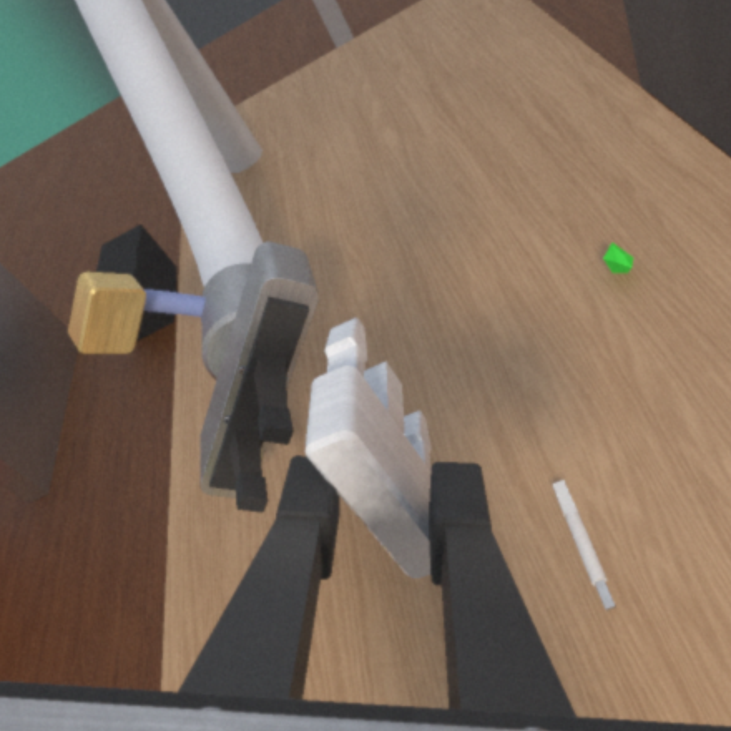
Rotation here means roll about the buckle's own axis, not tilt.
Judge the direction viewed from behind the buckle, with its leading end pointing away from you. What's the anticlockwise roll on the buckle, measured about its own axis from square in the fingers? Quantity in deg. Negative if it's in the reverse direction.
29
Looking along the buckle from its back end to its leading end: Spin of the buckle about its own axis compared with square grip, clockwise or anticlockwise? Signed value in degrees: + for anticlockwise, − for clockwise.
29
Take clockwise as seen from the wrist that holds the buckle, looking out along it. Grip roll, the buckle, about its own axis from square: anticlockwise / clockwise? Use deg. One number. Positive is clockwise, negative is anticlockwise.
-29
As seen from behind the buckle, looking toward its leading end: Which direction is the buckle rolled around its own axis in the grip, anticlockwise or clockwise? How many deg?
29° anticlockwise
